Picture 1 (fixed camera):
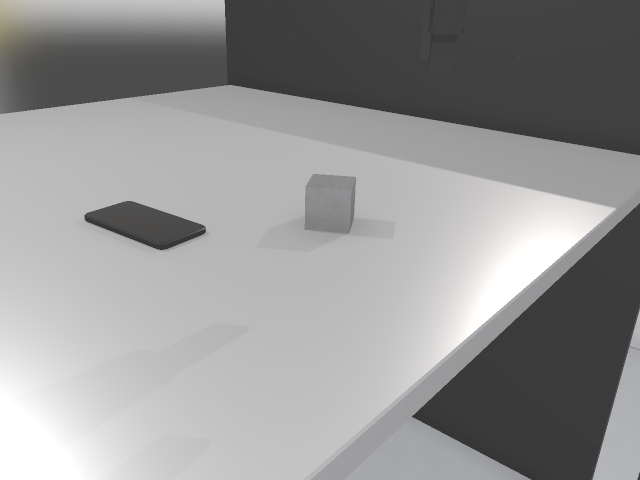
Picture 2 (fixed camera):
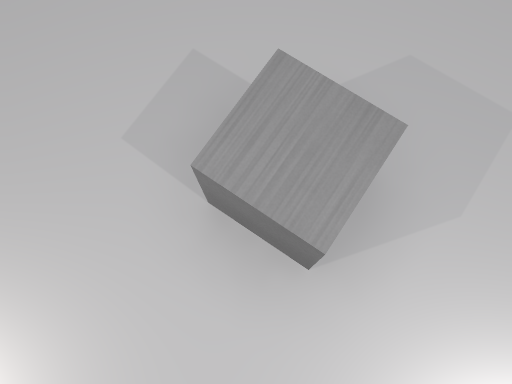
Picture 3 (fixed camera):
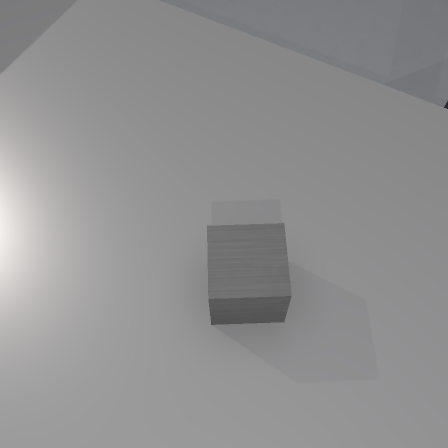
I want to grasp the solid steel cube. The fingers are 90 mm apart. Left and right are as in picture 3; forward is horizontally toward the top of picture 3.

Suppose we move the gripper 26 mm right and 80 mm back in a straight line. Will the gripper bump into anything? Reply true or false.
false
